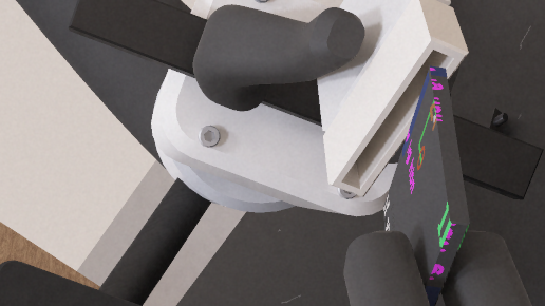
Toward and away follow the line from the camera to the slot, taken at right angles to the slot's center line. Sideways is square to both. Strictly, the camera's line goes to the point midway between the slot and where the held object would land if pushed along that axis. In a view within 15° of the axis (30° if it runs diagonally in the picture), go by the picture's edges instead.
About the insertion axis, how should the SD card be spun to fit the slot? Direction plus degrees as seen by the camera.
CW 17°
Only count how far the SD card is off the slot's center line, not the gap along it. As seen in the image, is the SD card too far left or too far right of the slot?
Too far right
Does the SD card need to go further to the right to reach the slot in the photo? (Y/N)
N
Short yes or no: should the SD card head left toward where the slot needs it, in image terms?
Yes
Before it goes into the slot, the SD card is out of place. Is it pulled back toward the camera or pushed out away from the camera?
Pulled back
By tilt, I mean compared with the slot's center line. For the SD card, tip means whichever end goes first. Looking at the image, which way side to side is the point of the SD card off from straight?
Right
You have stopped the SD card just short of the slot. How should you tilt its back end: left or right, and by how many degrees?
Right, 4°
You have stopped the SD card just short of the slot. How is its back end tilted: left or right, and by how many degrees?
Left, 4°
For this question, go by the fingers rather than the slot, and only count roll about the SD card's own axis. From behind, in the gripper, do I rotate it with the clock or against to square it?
against
